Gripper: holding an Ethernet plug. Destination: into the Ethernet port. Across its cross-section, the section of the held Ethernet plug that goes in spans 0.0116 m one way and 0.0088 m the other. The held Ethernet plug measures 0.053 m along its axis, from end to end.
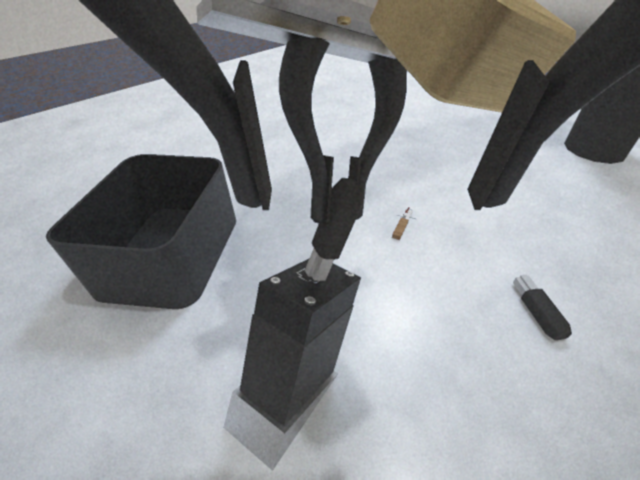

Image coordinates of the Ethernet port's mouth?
[309, 275]
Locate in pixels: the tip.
[315, 273]
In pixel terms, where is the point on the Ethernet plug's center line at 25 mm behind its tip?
[331, 234]
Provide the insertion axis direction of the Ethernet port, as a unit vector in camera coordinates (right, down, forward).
[-0.22, 0.90, 0.38]
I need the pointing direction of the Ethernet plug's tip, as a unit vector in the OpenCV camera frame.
[-0.34, 0.83, 0.45]
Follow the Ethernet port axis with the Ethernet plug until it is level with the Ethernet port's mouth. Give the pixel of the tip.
[314, 278]
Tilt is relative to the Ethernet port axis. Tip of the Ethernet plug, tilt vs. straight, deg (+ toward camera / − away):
-4°
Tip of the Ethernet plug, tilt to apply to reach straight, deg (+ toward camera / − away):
4°
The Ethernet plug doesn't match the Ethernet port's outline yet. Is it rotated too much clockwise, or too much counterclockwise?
It's rotated too much clockwise.
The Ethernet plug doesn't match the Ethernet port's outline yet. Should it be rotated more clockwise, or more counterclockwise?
It should be rotated more counterclockwise.
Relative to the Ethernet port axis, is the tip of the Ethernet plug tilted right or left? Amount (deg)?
7° left
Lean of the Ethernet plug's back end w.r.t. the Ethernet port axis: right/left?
right
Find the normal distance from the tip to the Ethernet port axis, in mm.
3.0
